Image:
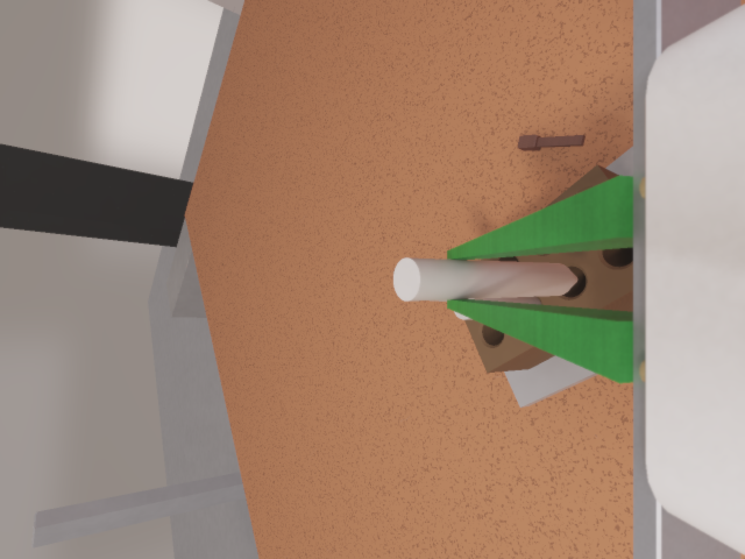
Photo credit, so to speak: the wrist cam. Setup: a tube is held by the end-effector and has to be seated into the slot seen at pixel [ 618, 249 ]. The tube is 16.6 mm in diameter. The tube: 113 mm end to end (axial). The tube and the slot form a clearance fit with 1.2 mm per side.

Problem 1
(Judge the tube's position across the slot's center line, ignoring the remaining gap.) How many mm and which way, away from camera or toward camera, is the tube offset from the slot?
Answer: 4.2 mm away from the camera.

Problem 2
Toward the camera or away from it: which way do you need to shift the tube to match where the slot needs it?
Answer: Toward

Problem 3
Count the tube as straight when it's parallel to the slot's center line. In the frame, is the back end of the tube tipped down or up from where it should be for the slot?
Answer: down

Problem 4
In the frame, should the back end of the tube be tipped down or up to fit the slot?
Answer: up

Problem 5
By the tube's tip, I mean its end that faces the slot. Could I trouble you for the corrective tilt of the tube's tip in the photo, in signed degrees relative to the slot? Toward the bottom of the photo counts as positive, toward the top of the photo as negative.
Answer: +5°

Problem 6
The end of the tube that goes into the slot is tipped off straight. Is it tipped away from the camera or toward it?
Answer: toward

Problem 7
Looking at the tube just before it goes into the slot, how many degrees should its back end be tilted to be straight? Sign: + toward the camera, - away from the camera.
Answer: +2°

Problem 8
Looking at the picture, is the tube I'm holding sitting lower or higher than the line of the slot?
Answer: lower

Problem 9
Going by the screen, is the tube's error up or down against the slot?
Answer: The error is down on the screen.

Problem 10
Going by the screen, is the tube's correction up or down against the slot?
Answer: The correction is up on the screen.
